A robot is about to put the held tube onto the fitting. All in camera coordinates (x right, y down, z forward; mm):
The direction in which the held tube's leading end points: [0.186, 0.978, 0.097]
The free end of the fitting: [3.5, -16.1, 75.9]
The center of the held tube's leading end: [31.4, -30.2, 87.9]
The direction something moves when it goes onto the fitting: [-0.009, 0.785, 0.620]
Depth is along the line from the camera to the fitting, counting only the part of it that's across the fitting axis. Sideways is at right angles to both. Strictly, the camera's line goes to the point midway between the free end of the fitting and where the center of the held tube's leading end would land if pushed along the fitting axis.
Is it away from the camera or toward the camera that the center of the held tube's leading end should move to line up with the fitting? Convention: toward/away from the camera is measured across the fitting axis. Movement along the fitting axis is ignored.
toward

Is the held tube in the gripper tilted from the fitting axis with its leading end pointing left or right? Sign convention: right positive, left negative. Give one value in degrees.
18

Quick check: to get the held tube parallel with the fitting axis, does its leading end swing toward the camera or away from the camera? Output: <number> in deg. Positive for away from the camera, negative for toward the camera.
30

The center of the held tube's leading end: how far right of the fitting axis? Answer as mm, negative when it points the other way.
23
